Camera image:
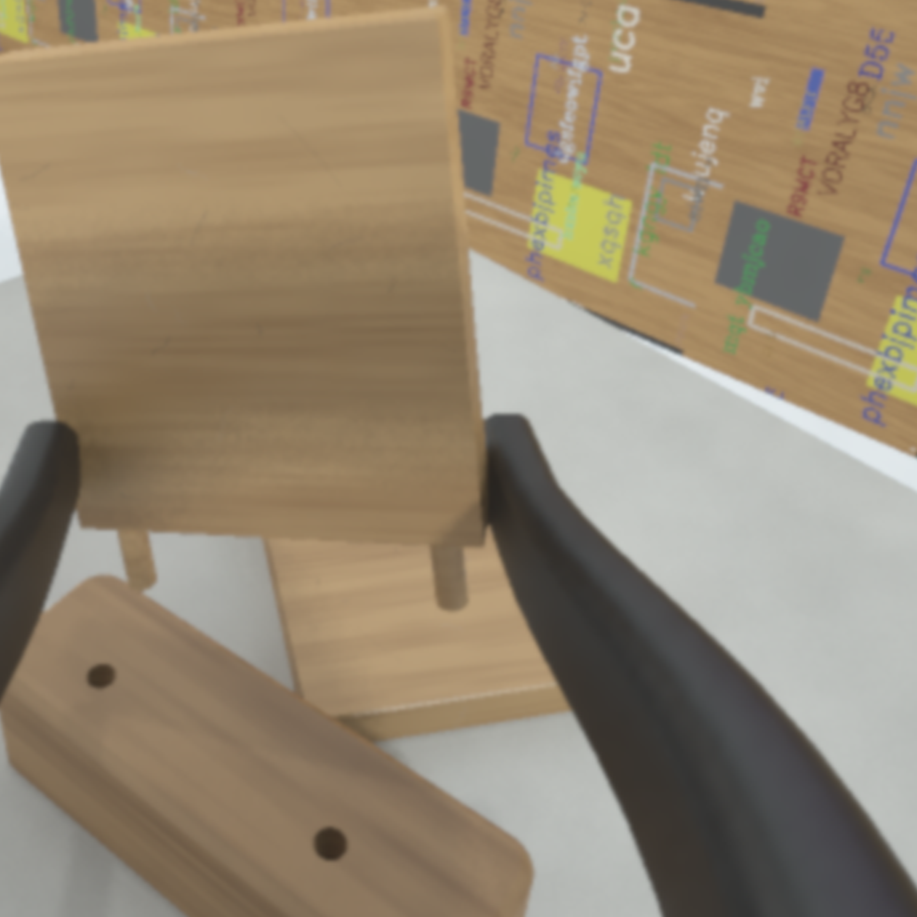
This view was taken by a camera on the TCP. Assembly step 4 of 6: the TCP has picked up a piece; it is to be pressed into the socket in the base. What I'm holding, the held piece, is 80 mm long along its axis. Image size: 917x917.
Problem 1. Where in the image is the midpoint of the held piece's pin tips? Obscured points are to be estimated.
[290, 594]
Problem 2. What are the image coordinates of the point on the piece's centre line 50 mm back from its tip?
[239, 266]
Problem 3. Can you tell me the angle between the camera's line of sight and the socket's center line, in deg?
34.8 degrees
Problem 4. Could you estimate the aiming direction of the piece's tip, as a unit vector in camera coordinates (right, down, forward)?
[0.13, 0.94, 0.31]
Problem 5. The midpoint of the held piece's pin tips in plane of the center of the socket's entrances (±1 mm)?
No
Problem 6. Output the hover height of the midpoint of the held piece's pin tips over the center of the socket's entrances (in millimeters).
30.2 mm
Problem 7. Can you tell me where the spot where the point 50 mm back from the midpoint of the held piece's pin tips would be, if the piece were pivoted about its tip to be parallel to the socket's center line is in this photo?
[295, 299]
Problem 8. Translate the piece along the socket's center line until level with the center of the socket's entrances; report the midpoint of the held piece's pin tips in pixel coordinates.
[288, 729]
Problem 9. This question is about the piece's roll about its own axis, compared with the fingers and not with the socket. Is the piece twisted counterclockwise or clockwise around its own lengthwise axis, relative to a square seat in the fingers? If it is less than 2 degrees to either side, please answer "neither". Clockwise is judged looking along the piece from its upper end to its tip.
Clockwise
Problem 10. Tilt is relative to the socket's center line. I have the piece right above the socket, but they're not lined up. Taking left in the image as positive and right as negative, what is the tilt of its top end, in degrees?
7.7°
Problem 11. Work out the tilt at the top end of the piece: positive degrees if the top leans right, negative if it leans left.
-7.7°
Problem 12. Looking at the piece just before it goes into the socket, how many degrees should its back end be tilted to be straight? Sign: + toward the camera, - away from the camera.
+11.9°
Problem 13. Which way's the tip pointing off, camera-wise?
Toward the camera.
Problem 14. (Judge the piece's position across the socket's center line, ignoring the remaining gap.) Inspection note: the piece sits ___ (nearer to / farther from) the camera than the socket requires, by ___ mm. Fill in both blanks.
Farther from, 3.7 mm
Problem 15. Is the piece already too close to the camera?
No
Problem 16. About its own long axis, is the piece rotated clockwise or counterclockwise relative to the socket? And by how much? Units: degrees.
Counterclockwise, 22.1 degrees
